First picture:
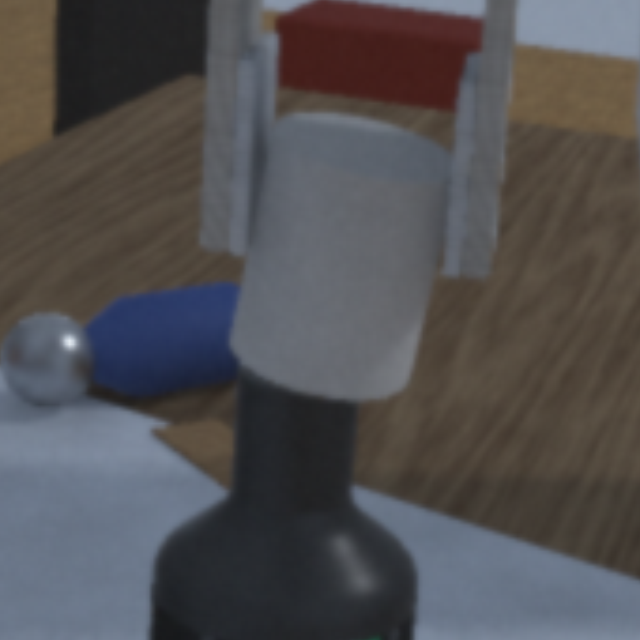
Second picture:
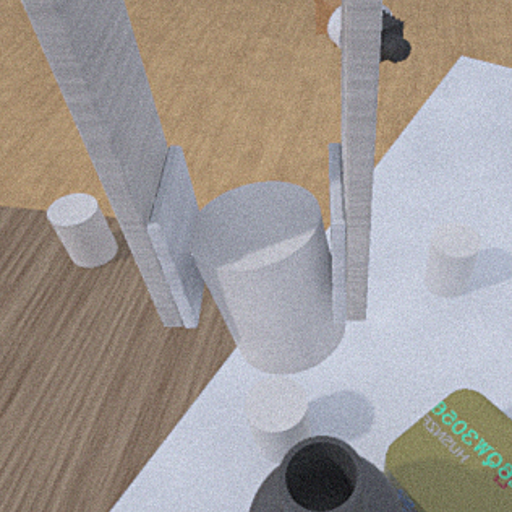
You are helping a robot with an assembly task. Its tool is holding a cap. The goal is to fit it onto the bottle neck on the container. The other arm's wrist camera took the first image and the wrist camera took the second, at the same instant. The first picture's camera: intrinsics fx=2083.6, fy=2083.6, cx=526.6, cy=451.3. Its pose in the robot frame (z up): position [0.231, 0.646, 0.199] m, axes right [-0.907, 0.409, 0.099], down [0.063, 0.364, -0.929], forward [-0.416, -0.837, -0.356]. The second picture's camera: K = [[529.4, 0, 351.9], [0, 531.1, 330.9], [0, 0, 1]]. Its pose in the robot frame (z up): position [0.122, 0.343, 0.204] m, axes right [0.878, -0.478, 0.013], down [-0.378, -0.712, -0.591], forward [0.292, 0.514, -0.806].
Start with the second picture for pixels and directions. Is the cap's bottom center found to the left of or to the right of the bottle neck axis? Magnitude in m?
0.0025 m left
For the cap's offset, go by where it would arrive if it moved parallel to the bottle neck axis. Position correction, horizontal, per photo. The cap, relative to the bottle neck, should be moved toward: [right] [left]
Right
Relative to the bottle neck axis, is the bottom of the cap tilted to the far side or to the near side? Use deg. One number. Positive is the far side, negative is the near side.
-5
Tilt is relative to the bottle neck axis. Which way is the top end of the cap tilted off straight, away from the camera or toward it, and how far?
Away from the camera, 5 degrees
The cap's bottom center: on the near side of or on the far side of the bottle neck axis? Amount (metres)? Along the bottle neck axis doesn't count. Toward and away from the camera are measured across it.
0.0282 m to the far side
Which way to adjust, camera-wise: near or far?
Near.
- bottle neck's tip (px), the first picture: [299, 370]
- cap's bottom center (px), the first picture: [319, 359]
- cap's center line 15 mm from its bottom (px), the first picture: [344, 252]
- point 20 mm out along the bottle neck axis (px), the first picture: [308, 234]
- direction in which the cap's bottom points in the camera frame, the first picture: [-0.24, 0.88, 0.41]
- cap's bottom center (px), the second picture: [291, 330]
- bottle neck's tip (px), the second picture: [321, 475]
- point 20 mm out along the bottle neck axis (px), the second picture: [317, 431]
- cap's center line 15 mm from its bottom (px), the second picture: [274, 280]
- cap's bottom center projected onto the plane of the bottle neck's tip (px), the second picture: [295, 359]
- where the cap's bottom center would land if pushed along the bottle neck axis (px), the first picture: [314, 442]
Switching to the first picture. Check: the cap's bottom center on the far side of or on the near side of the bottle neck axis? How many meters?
0.0282 m to the near side
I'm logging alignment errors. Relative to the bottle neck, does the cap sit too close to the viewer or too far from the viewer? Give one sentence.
It sits too close to the viewer.
